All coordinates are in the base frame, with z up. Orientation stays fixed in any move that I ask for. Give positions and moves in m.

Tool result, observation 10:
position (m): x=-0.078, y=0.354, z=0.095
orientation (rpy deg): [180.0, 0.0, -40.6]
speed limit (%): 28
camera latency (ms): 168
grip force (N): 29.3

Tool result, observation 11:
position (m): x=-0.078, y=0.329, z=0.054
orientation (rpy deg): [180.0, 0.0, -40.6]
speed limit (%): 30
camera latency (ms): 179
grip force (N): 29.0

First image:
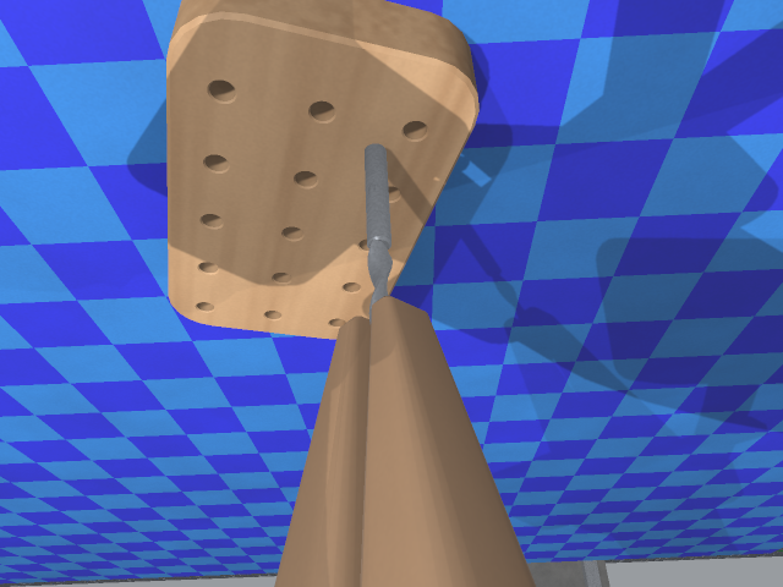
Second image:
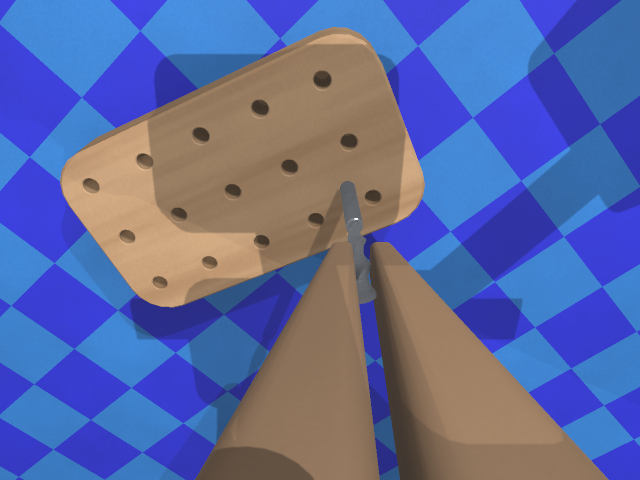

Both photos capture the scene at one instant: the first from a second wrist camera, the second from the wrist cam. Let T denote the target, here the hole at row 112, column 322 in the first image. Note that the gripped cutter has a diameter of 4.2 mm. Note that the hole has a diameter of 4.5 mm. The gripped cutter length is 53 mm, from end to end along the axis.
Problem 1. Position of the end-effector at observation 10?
x=-0.078, y=0.354, z=0.095
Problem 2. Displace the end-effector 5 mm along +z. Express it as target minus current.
x=0.000, y=0.000, z=0.005
